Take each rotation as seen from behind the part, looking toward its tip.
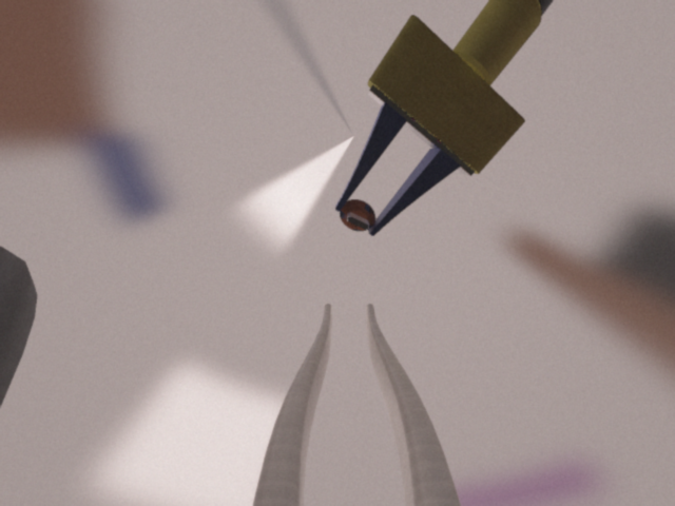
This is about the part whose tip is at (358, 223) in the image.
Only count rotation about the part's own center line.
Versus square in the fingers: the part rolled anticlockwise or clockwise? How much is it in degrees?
10.4° clockwise

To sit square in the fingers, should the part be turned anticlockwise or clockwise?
anticlockwise

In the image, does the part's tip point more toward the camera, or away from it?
toward
